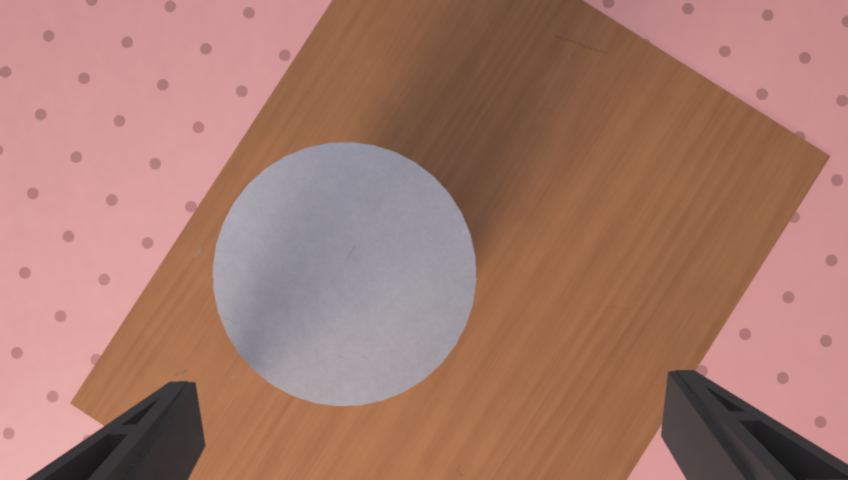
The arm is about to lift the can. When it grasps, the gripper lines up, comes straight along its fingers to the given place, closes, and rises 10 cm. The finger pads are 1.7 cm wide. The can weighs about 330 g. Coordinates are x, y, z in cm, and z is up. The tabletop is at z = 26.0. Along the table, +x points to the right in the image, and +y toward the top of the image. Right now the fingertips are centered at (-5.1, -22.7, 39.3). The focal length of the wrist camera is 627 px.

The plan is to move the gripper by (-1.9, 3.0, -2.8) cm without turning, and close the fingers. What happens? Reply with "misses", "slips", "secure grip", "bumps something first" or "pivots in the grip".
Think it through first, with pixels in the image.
Open fingertips: (172, 279) and (556, 270)
Their height above the table: 10.4 cm
Way in: clear.
The fingers overlap it by 2.2 cm from their tips.
Width at the pads: 6.5 cm
Once gripped, the pads press on it head-on.
Weight: about 330 g
Center of mass: (367, 268)
The pads can hold that.
Answer: secure grip

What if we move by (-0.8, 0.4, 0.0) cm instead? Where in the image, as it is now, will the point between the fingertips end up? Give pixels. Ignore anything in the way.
(395, 393)

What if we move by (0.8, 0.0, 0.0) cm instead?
(466, 408)

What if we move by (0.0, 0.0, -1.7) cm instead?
(431, 393)
